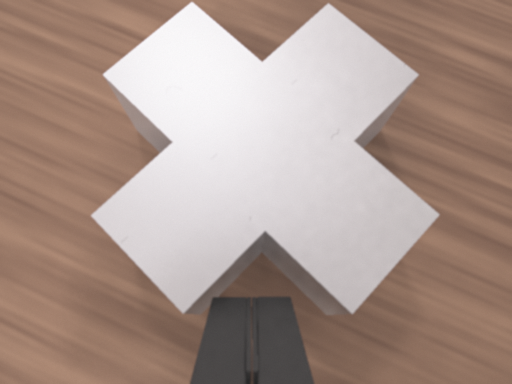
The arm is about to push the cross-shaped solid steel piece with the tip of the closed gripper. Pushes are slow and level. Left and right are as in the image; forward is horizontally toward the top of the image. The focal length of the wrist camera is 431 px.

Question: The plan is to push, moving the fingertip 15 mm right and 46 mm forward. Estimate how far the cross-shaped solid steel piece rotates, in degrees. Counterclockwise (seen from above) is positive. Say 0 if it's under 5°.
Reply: 22

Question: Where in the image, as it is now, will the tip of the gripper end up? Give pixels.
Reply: (308, 147)

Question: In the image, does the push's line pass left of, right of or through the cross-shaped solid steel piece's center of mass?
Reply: Right of it
